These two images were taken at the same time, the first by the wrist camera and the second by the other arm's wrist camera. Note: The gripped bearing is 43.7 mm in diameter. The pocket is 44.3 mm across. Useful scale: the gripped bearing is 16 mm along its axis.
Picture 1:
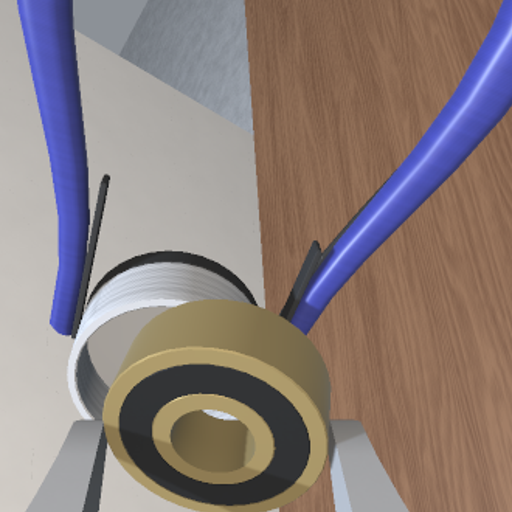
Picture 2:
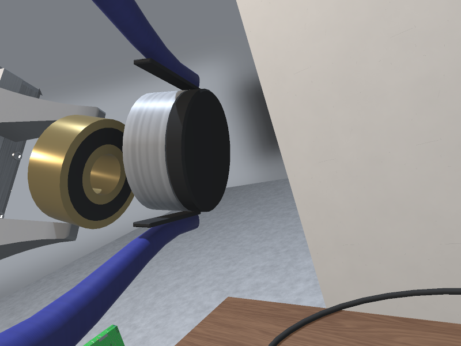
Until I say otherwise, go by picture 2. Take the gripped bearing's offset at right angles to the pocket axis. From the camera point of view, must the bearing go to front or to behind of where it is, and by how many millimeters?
To behind, 14.8 mm
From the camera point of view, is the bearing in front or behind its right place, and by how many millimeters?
In front, 14.8 mm
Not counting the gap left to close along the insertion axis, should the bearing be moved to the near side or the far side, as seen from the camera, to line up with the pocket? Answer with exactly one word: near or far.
far
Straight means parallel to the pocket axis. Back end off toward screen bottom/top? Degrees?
Toward screen top, 9°
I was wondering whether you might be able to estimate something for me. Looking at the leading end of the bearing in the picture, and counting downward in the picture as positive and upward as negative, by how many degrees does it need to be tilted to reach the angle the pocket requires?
-9°
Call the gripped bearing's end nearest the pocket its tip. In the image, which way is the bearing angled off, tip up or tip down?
Tip down
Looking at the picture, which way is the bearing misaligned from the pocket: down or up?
Down
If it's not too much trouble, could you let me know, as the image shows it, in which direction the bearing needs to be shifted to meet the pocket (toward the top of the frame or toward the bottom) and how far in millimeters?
Toward the top of the frame, 9.2 mm
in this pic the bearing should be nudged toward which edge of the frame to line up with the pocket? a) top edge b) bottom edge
a
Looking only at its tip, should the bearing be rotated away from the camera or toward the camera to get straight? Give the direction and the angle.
Away from the camera, 4°
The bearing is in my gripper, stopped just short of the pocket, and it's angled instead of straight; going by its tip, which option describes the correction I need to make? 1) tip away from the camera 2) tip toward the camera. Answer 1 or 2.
1
